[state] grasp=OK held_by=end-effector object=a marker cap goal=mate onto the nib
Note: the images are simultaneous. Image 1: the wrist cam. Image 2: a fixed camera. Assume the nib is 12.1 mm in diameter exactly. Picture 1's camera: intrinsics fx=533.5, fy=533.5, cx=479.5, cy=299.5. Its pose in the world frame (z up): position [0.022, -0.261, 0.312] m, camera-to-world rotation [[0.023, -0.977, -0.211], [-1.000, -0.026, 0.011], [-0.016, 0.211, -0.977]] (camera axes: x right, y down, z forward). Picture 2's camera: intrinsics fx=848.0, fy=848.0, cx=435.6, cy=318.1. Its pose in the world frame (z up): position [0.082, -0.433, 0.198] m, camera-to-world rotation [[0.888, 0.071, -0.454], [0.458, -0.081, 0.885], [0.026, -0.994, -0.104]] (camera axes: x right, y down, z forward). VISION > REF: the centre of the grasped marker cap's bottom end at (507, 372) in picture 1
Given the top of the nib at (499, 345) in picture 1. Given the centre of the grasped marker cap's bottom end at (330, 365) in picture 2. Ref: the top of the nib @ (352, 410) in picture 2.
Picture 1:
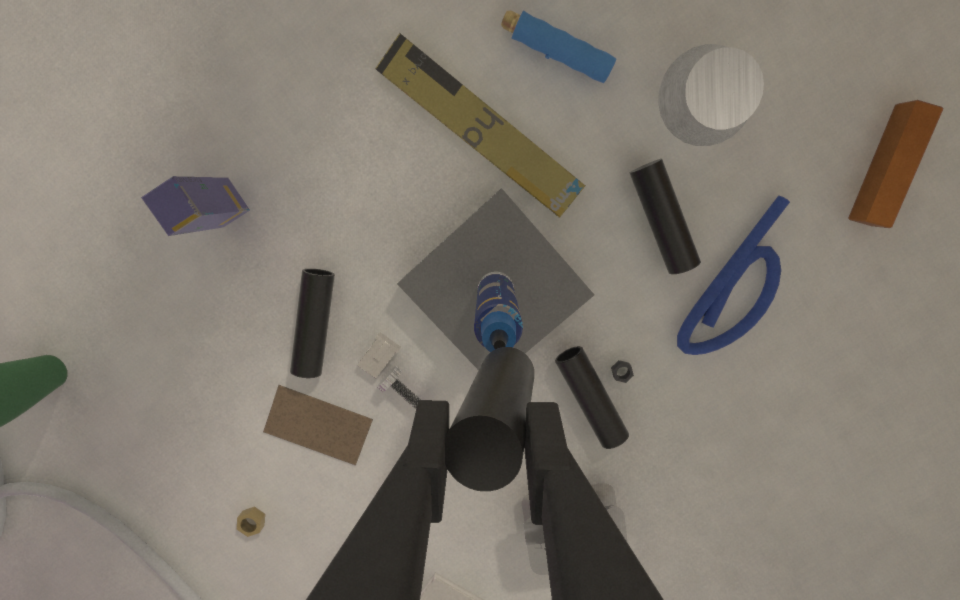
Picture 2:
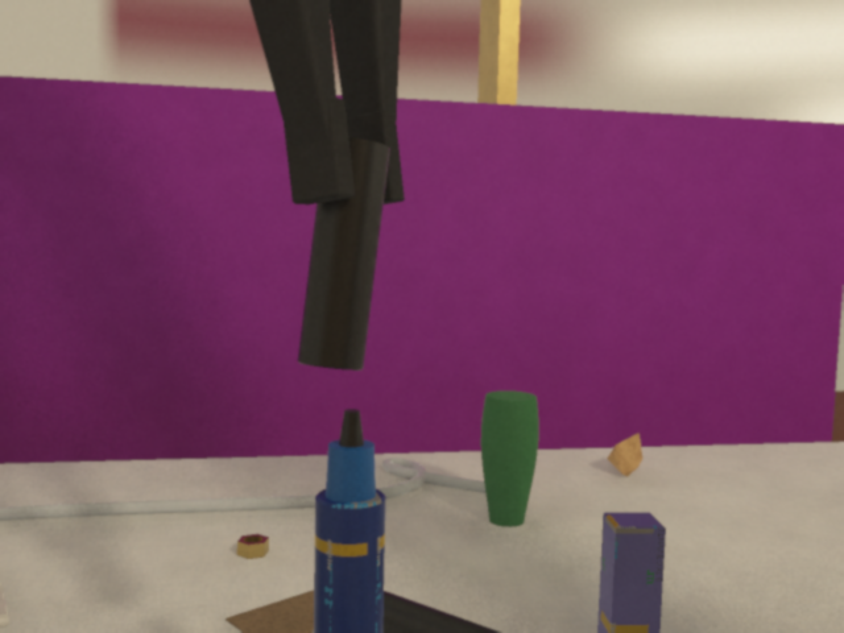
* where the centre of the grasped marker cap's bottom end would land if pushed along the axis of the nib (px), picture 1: (506, 361)
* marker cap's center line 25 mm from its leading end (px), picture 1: (498, 403)
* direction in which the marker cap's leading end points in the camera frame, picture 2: [-0.12, 0.99, 0.01]
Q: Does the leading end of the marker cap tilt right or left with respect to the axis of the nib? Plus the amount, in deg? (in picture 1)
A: 7° right
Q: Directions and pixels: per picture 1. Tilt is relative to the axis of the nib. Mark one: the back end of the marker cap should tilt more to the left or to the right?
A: right
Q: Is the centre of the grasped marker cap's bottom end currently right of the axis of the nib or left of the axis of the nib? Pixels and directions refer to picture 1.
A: right
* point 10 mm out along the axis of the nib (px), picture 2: (352, 368)
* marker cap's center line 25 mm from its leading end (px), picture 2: (343, 260)
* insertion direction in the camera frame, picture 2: [-0.03, 0.99, 0.10]
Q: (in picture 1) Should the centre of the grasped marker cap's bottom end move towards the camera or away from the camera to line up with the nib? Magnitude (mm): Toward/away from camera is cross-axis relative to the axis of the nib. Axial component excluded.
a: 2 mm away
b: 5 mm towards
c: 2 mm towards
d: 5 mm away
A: b
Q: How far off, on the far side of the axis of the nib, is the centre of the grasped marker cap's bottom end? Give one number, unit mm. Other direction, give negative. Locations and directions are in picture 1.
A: 5
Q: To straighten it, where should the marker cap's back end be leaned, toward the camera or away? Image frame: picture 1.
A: It should be leaned away from the camera.
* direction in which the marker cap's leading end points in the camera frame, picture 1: [0.14, -0.16, 0.98]
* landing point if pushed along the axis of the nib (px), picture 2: (329, 409)
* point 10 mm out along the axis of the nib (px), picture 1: (500, 356)
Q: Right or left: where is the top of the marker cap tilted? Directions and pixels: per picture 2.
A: right
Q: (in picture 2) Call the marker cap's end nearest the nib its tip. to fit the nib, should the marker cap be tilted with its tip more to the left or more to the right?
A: right
